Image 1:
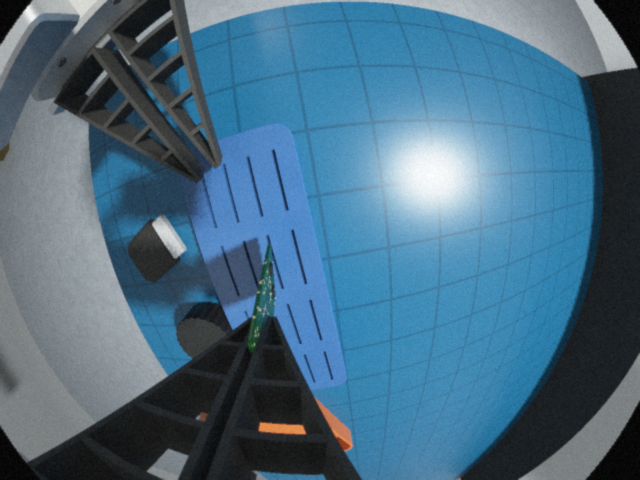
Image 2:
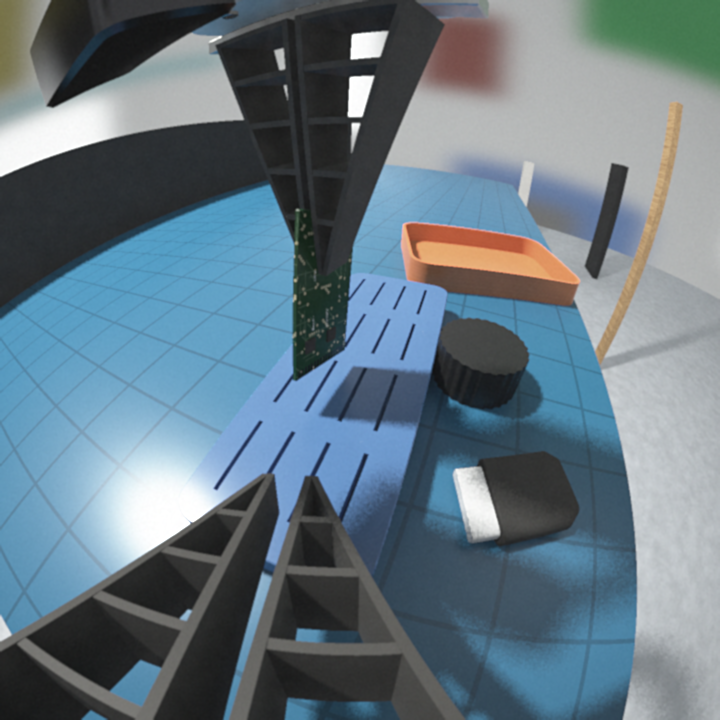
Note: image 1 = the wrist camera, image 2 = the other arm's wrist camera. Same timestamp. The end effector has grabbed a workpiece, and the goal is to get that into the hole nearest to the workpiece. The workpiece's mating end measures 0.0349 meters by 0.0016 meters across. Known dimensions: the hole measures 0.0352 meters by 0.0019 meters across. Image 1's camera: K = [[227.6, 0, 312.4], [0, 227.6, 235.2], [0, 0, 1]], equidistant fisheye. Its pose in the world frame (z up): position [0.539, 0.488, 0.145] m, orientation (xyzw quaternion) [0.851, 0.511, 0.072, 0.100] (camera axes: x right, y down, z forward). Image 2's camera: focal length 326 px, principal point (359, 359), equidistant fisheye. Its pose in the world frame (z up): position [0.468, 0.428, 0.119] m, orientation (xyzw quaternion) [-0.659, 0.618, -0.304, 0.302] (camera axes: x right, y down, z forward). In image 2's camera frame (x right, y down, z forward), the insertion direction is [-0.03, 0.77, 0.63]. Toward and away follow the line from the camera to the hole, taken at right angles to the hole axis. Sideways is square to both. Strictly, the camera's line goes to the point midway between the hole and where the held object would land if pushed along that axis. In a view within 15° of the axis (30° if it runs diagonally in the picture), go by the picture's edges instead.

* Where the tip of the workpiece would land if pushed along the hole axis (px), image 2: (322, 384)
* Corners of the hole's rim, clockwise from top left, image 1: (265, 235), (268, 235), (284, 288), (281, 289)
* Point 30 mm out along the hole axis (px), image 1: (266, 285)
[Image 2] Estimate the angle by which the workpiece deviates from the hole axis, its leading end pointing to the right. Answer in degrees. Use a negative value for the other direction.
-4.9
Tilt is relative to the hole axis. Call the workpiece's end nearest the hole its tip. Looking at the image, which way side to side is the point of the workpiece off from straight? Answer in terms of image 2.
Left
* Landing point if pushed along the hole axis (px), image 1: (274, 263)
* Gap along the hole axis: 12 mm
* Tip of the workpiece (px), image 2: (321, 364)
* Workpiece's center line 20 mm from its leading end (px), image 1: (268, 294)
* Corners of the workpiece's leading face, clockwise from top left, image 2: (292, 380), (341, 349), (344, 350), (296, 381)
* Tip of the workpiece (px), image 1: (272, 270)
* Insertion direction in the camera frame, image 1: [-0.02, -0.24, 0.97]
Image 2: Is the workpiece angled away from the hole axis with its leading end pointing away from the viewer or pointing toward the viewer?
Toward
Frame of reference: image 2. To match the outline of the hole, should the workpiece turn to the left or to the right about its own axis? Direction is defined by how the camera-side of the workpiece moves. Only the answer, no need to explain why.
Right
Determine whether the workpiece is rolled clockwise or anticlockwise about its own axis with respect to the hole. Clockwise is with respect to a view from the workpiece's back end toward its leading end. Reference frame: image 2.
Clockwise
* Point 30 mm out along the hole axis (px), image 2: (318, 328)
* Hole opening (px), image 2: (322, 384)
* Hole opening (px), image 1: (275, 263)
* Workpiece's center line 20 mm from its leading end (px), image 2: (322, 320)
